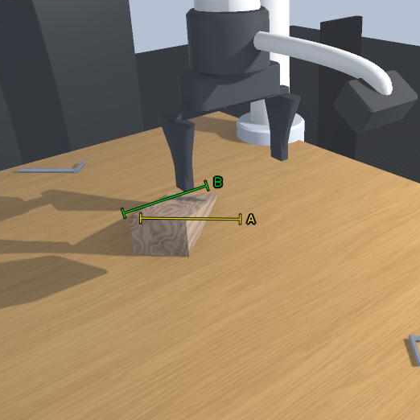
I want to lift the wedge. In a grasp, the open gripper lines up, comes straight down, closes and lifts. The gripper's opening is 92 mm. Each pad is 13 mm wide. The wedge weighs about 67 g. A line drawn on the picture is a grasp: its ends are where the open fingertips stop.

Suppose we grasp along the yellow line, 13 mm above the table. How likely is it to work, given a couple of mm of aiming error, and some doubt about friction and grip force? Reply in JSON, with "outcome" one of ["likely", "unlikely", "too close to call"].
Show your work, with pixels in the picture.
Open fingertips: [140, 218] and [240, 219]
Way in: clear.
The fingers overlap it by 13 mm from their tips.
Width at the pads: 48 mm
Once gripped, the pads press on it head-on.
Weight: about 67 g
Center of mass: [173, 219], 1 mm horizontally from the middle of where it's gripped
The pads can hold that.
Answer: {"outcome": "likely"}
